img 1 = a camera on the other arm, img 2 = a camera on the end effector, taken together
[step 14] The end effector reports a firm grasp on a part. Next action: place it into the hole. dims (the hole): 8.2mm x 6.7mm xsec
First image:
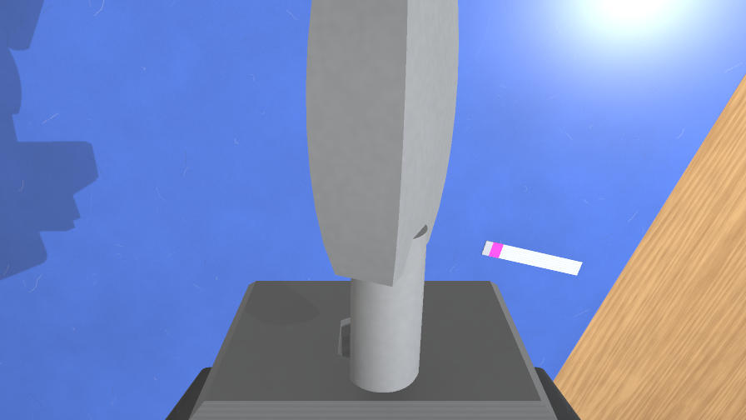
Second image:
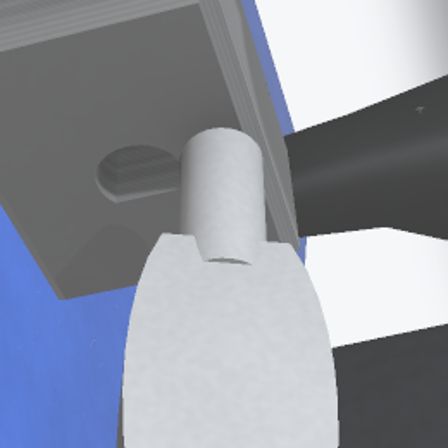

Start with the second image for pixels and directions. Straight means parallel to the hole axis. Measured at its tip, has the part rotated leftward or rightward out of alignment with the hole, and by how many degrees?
Rightward, 2°
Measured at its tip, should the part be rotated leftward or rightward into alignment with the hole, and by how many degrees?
Leftward, 2°
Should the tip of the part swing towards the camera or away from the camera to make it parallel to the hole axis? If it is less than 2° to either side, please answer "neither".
neither
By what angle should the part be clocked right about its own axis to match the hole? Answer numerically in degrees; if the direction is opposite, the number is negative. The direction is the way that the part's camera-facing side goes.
-22
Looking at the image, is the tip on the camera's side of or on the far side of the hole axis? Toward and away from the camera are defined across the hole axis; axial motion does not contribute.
Camera's side
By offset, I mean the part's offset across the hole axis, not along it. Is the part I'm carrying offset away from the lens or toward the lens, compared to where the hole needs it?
It's offset toward the lens.
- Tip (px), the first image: (381, 369)
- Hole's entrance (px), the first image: (361, 336)
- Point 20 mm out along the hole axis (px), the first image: (360, 166)
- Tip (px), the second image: (221, 156)
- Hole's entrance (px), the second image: (140, 177)
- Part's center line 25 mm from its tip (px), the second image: (223, 396)
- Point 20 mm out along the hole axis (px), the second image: (138, 357)
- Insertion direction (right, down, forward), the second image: [-0.05, -0.72, 0.69]
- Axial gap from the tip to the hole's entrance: 2 mm
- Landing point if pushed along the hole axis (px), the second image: (220, 142)
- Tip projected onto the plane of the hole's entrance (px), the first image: (381, 384)
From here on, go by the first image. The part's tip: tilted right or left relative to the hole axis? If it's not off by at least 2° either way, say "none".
none
